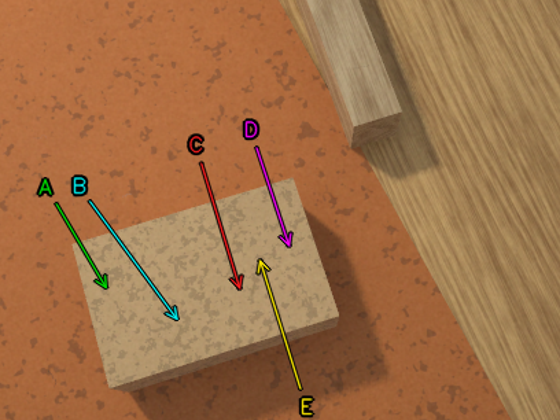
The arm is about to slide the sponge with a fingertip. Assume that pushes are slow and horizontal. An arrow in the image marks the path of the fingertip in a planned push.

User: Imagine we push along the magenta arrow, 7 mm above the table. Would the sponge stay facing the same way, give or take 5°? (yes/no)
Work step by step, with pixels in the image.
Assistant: The push goes from [256, 147] to [289, 245].
In the image, it goes mostly down.
The center of mass is at [209, 286]. Projected to the push's height, it's at [211, 290].
The push's line passes right of the center of mass.
Pushing down, right of the center of mass, turns it clockwise.
Answer: no
